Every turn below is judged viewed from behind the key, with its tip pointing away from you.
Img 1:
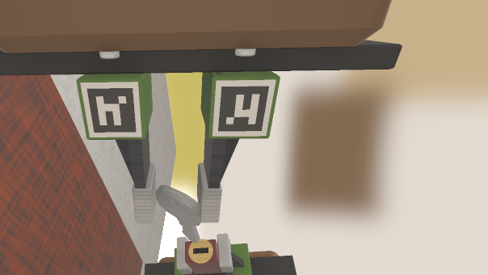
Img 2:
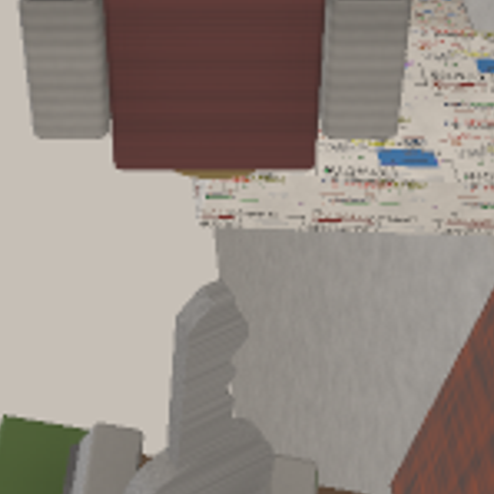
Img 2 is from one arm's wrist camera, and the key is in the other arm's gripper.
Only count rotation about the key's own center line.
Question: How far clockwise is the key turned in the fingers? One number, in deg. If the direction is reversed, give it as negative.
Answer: 32
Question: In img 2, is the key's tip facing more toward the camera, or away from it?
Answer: toward
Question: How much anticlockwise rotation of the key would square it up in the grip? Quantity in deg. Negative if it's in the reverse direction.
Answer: 32
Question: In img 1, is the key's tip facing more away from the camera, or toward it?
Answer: away
